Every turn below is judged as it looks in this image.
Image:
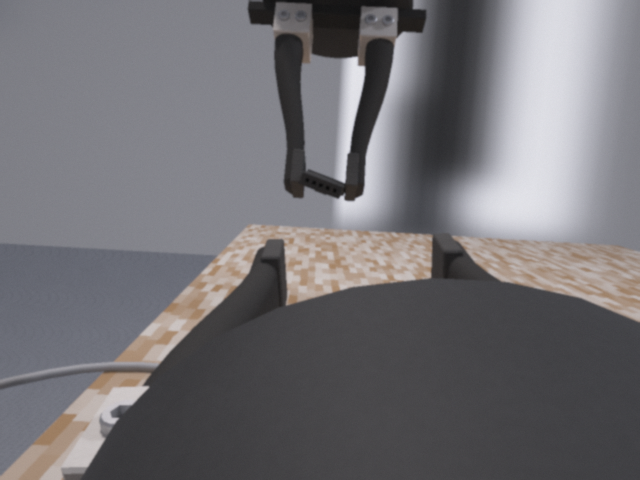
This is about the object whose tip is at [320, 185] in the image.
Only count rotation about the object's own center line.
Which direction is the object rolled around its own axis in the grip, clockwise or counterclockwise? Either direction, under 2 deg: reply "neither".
Clockwise

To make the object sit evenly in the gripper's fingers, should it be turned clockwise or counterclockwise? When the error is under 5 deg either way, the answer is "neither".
Counterclockwise
